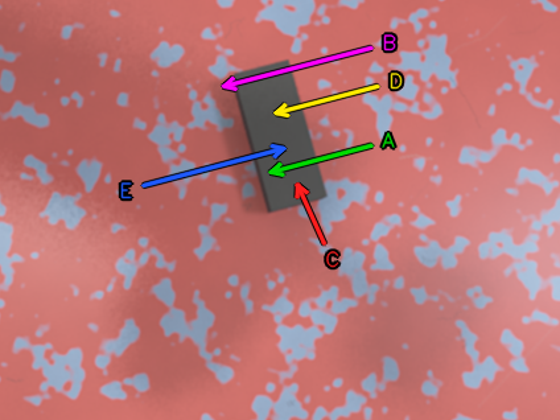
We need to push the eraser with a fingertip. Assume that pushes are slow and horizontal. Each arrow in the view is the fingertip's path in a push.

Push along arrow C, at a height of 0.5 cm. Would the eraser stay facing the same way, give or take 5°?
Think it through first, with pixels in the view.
The push goes from (324, 243) to (297, 185).
In the view, it goes mostly up.
The center of mass is at (278, 137).
The push's line passes through the center of mass.
Pushing up, through the center of mass, slides it with almost no turn.
Answer: Yes.
